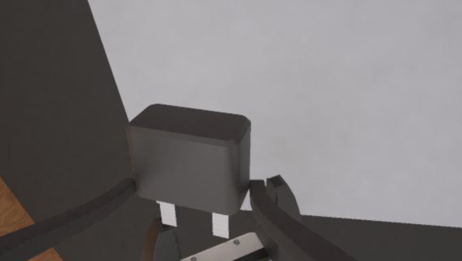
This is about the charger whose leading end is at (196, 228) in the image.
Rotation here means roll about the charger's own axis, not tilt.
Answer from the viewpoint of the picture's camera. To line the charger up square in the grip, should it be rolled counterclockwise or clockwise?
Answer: counterclockwise
